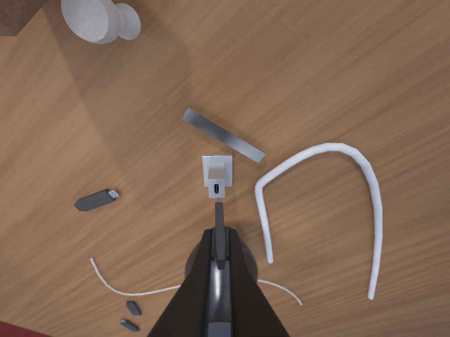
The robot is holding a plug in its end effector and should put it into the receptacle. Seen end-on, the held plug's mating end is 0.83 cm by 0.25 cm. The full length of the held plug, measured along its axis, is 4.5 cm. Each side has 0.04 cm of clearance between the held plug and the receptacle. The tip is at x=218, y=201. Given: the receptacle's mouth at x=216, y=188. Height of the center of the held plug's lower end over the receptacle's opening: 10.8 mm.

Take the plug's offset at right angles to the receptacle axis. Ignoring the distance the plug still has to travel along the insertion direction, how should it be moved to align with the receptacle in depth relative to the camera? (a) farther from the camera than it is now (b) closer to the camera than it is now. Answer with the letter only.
b
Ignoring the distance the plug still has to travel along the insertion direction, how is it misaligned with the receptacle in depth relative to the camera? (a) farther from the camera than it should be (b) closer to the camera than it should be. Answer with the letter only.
a
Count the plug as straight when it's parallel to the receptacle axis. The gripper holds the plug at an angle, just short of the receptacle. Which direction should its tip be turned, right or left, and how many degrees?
Right, 3 degrees
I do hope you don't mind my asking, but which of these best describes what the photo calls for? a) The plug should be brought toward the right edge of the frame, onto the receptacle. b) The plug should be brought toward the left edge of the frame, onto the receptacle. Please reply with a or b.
b
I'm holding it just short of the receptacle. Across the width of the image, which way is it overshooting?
To the right.
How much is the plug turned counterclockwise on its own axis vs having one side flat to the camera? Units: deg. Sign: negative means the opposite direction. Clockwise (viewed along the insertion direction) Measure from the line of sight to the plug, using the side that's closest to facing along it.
-1
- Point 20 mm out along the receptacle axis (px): x=215, y=208
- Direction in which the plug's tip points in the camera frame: [-0.05, -0.55, 0.83]
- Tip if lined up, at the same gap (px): x=216, y=198
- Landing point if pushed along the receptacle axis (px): x=218, y=191
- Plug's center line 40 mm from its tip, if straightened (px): x=217, y=254
